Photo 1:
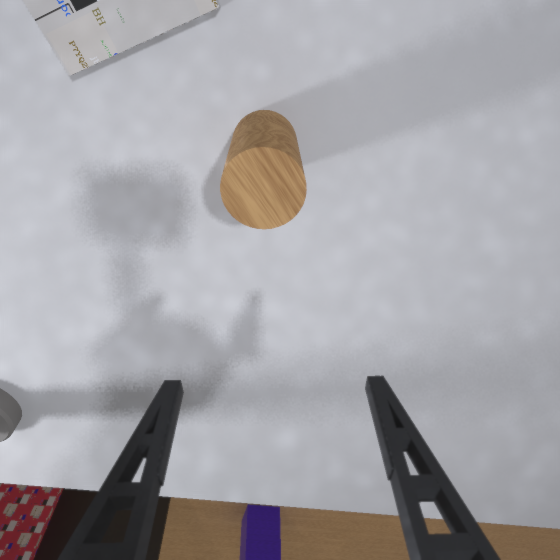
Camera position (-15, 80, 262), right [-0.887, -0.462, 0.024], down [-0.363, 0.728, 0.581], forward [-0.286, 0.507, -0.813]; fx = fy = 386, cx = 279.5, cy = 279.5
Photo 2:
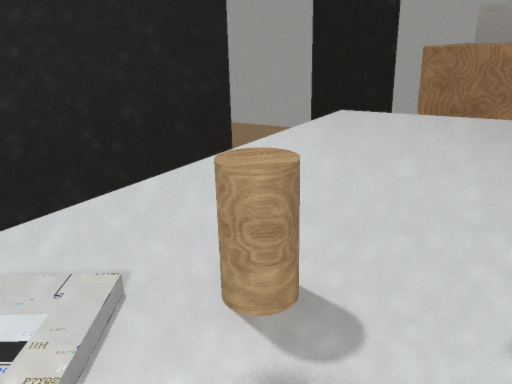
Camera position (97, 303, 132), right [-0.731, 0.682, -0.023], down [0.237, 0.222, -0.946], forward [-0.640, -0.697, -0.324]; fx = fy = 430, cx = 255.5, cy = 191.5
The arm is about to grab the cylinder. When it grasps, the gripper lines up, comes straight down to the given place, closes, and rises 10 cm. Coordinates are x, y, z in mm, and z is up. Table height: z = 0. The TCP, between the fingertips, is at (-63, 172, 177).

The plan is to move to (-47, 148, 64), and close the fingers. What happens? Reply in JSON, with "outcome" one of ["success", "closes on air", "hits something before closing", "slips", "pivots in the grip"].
{"outcome": "success"}

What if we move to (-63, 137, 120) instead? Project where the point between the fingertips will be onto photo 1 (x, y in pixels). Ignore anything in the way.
(311, 223)

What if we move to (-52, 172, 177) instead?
(243, 374)

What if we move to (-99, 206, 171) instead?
(314, 445)

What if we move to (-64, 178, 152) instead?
(269, 342)

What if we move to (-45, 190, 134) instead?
(218, 318)

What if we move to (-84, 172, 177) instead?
(326, 400)

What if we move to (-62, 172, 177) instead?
(272, 383)

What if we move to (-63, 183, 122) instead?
(262, 304)
